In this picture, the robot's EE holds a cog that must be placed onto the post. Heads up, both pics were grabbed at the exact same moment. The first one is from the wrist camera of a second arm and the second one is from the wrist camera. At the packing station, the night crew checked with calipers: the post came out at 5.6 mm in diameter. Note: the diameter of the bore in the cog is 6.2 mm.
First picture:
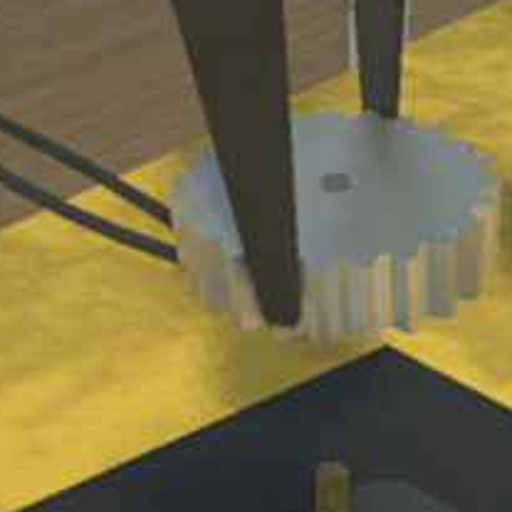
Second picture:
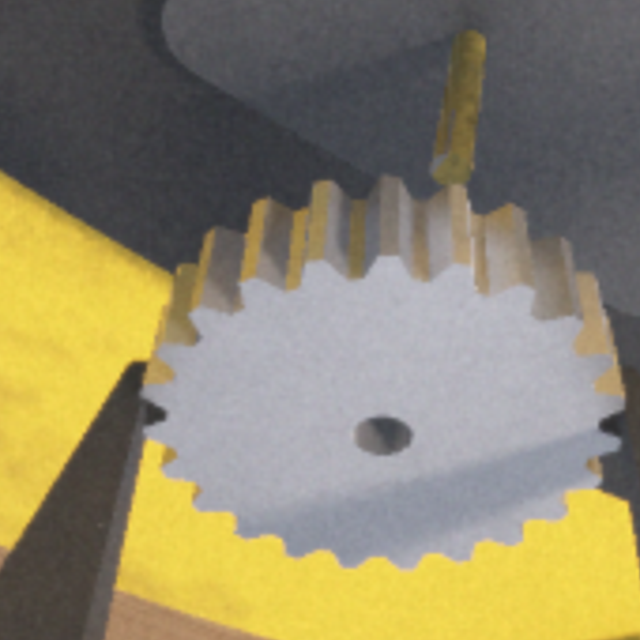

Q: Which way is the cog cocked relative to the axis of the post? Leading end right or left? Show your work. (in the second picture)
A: Leading end at (384, 353)
10 mm back along its center line: (383, 419)
If it were straight, that would be at (371, 416)
The difference has a component of 11.8 px right
At about 9.66 px/mm, that's 11.8 / 9.66 = 1.2 mm
Its tail end leans asin(1.2 / 10) = 7° that way, so its leading end points left
=> left

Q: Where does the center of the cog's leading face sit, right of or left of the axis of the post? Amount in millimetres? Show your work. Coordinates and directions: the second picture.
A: Leading end at (384, 353), post at (451, 170)
Gap along the axis ≈ 38.4 mm
Pushed straight on, it lands at (421, 166)
Its miss has a component of 30.3 px left
Scale that way ≈ 7.29 px/mm
Offset = 30.3 / 7.29 = 4.2 mm
=> left, 4.2 mm
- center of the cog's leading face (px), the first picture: (340, 255)
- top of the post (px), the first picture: (332, 471)
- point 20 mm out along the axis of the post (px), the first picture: (332, 370)
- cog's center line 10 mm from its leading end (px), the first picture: (336, 197)
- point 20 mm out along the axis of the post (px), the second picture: (437, 258)
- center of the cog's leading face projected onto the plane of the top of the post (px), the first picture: (340, 458)
